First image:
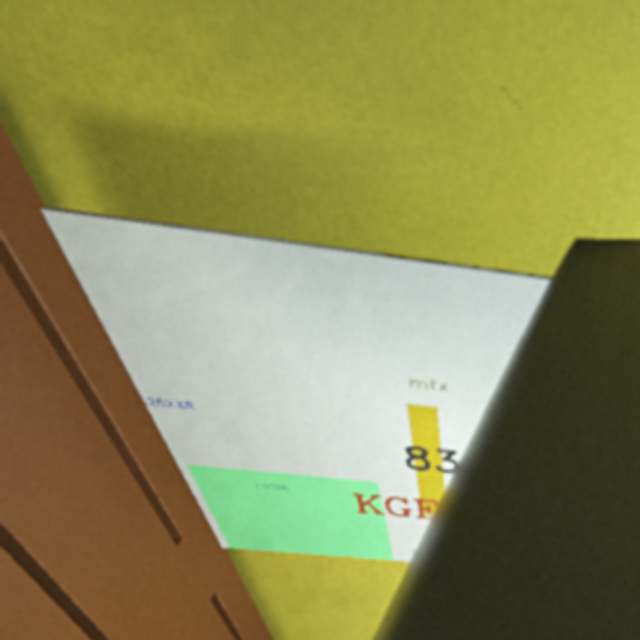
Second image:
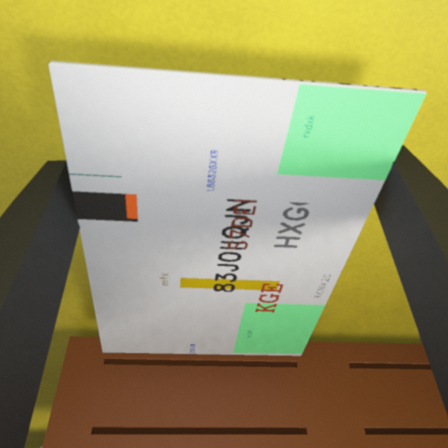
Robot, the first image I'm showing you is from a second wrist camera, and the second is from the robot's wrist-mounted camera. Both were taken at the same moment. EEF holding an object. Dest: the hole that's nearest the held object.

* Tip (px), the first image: [155, 418]
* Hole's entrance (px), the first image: [101, 412]
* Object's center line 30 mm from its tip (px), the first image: [395, 442]
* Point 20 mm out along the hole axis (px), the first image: [268, 428]
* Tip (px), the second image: [203, 352]
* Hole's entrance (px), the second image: [202, 362]
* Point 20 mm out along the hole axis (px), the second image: [208, 327]
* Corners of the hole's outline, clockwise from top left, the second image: [107, 358], [293, 361], [294, 366], [106, 363]
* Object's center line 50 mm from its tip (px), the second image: [221, 236]
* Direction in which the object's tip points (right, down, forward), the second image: [-0.11, 0.74, 0.66]
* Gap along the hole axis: 6.4 mm
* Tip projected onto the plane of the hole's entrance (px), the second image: [202, 363]
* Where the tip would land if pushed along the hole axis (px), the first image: [100, 412]
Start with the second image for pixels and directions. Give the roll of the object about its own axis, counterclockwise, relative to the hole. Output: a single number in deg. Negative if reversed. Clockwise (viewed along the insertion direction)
0.0
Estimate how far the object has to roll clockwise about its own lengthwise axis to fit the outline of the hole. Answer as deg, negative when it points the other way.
0.0
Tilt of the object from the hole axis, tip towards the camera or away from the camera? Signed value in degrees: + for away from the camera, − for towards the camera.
0.3
